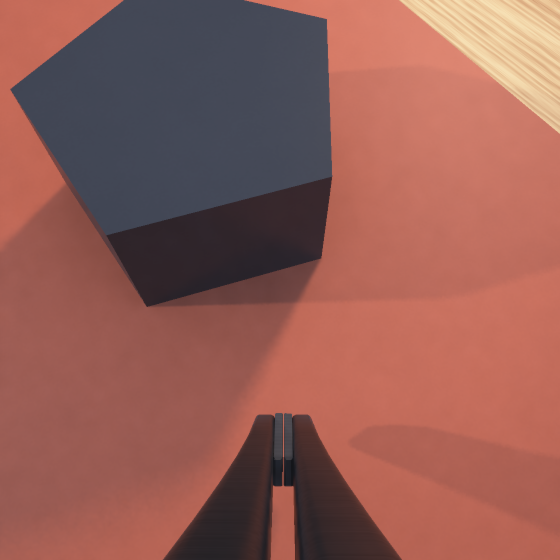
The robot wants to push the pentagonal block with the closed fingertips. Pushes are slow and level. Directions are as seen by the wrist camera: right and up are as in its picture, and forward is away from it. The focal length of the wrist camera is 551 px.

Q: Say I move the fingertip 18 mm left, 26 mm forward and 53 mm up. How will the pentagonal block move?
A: It slides along with almost no turn.

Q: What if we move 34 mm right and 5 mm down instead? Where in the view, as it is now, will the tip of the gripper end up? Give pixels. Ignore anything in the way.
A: (425, 446)

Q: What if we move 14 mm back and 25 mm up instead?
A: (283, 323)

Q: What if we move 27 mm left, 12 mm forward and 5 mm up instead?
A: (177, 391)
